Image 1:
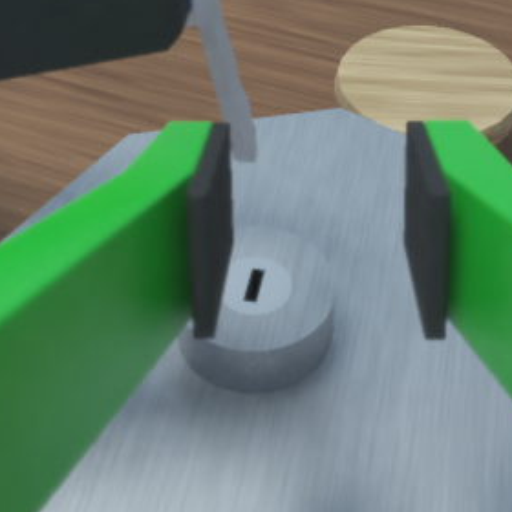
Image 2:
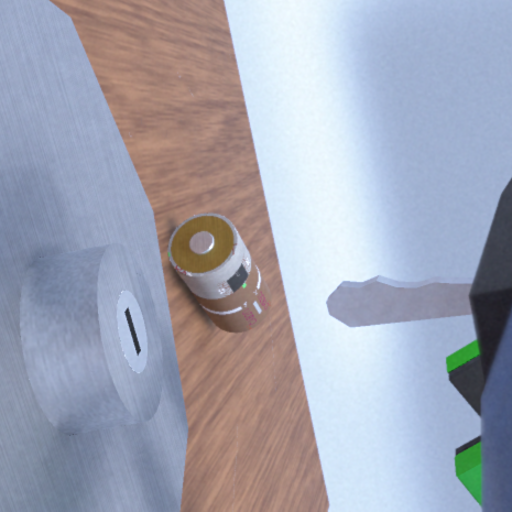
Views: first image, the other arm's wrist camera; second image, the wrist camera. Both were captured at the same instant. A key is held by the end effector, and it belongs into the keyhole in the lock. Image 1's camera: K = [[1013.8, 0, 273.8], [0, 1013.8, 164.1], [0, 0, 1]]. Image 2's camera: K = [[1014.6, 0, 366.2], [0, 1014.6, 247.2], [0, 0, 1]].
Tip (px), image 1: (249, 158)
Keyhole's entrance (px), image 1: (254, 285)
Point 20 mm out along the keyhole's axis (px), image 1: (252, 206)
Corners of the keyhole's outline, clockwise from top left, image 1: (252, 268), (265, 270), (256, 303), (242, 300)
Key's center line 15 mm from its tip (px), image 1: (229, 82)
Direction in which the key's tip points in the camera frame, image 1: [0.18, 0.75, 0.64]
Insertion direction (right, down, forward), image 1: [0.00, 0.74, 0.67]
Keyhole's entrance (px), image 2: (132, 331)
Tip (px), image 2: (328, 305)
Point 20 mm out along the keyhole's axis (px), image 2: (251, 309)
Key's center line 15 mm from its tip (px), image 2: (419, 294)
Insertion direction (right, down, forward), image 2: [-0.98, 0.19, 0.08]
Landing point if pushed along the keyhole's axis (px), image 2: (135, 341)
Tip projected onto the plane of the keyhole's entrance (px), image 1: (251, 292)

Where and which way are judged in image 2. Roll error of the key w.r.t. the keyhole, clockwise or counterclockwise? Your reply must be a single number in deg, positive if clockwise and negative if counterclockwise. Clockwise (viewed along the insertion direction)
-3

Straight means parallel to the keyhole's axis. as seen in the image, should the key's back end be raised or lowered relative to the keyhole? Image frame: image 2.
it should be raised.

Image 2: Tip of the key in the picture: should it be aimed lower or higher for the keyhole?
lower

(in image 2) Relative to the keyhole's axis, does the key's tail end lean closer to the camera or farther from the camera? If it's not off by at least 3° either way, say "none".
Closer

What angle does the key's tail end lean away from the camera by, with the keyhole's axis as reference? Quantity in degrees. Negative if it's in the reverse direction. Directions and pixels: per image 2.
-10

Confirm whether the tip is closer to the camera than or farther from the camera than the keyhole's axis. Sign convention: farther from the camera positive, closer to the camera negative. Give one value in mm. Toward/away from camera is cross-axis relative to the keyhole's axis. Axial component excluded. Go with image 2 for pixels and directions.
0.5

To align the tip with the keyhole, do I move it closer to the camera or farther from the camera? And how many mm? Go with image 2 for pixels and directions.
0.5 mm closer

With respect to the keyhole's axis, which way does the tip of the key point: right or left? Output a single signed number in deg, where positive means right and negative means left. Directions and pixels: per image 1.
11

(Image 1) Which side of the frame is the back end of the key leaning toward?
Left
